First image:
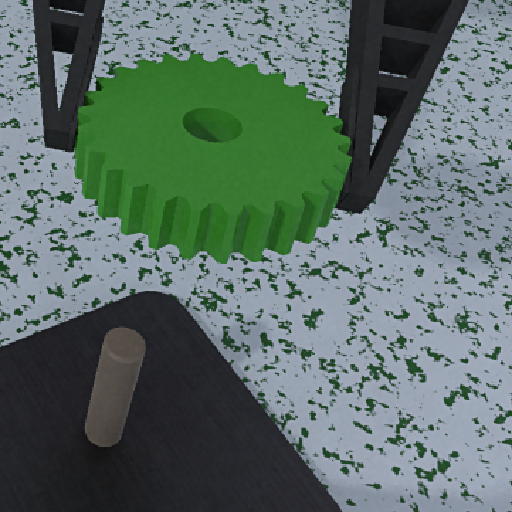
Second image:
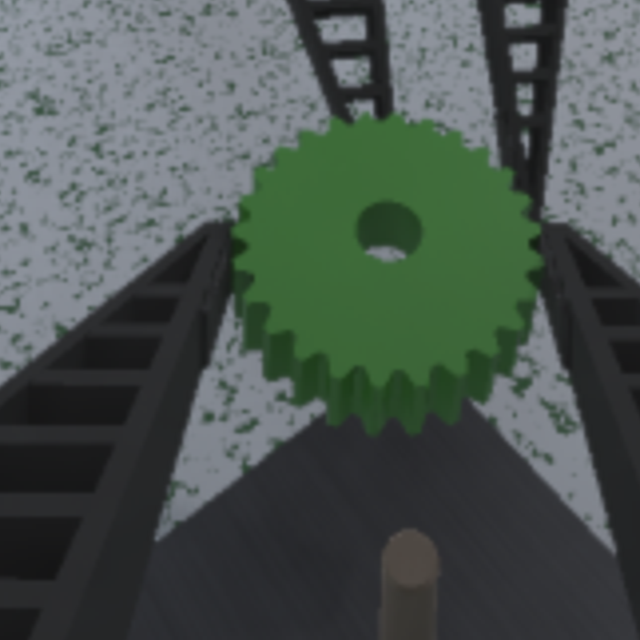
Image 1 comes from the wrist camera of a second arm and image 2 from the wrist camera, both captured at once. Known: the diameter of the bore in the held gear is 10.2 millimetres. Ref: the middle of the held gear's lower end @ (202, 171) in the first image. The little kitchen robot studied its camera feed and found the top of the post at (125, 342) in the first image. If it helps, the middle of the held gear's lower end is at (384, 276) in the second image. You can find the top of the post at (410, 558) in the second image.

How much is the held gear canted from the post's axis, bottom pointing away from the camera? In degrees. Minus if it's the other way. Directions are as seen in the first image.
-5
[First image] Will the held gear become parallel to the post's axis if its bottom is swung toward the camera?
no
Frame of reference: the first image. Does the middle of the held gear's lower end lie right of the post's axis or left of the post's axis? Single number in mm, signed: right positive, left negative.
+6.0
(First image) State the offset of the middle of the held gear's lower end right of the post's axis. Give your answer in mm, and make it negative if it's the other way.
+6.0
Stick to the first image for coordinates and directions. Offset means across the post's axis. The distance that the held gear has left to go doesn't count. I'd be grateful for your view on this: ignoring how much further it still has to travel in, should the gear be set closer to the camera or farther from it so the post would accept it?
farther
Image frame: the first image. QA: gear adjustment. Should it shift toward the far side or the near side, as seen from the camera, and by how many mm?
Far side, 3.0 mm
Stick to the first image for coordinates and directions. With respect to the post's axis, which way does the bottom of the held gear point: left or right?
right
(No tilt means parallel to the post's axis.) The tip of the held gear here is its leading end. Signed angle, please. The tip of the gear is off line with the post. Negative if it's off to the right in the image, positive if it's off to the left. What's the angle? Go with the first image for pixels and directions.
-4°
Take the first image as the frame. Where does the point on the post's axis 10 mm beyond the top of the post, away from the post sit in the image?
(131, 317)
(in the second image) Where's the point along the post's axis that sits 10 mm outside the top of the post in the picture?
(412, 520)
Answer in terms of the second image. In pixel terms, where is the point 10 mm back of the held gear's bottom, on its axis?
(388, 231)
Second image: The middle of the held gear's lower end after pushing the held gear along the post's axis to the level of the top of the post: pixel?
(377, 536)
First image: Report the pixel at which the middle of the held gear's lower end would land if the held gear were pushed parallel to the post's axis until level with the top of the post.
(147, 361)
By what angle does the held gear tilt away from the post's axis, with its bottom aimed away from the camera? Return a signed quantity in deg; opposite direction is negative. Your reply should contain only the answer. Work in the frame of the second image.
+5
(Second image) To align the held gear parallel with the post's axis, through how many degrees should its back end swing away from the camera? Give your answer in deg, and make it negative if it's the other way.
+5
